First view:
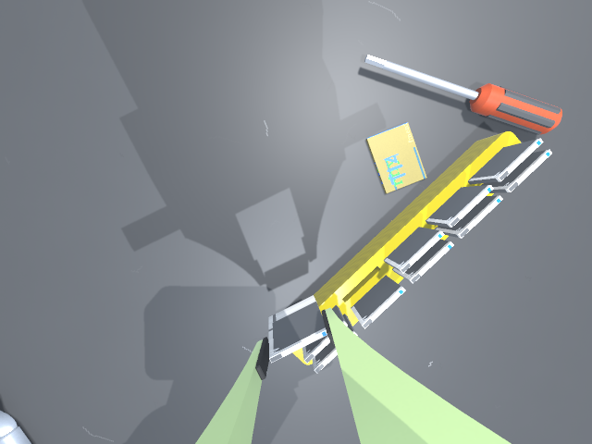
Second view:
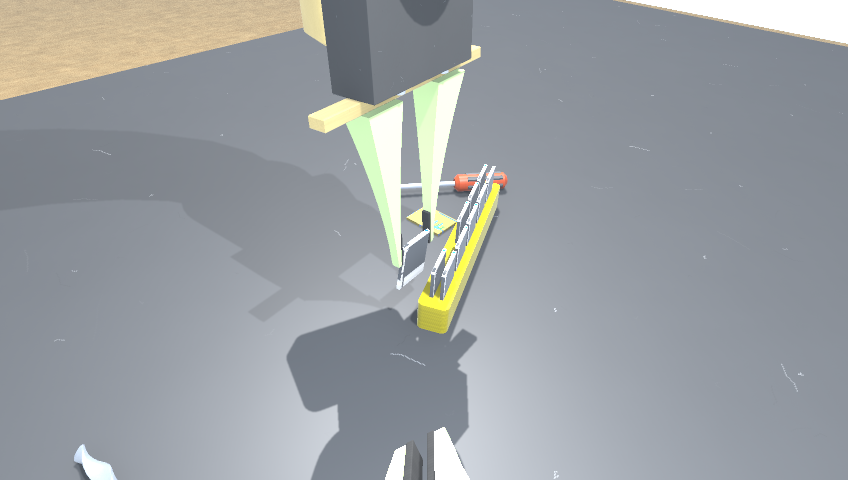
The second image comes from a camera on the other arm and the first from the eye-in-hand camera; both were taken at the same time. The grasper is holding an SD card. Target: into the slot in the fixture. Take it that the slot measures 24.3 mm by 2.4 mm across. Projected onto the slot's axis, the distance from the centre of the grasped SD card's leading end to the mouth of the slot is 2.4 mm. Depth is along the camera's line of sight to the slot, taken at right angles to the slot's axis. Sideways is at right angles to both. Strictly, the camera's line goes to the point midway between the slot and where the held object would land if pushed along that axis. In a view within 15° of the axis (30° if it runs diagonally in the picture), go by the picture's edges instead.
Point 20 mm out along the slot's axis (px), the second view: [452, 232]
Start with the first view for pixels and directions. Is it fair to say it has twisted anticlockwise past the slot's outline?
No
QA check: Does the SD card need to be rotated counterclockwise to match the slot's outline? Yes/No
Yes
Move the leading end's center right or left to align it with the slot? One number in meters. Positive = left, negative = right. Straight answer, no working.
-0.036
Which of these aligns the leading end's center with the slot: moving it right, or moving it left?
Right
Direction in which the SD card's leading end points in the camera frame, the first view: [-0.10, -0.13, 0.99]
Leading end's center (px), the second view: [410, 279]
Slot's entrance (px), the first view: [361, 284]
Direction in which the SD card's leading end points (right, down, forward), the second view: [-0.13, 0.78, 0.61]
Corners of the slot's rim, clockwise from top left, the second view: [453, 246], [456, 247], [446, 269], [442, 268]
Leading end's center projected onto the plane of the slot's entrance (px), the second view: [409, 282]
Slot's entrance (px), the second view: [449, 257]
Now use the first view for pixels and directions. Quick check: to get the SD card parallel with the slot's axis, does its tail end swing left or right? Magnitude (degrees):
Left, 1.8°
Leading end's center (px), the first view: [291, 307]
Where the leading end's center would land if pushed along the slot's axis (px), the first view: [291, 306]
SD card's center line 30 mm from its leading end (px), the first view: [299, 343]
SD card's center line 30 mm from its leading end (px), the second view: [415, 240]
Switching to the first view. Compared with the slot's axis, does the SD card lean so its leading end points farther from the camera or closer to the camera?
Closer
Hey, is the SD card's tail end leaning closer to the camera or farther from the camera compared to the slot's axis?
Farther
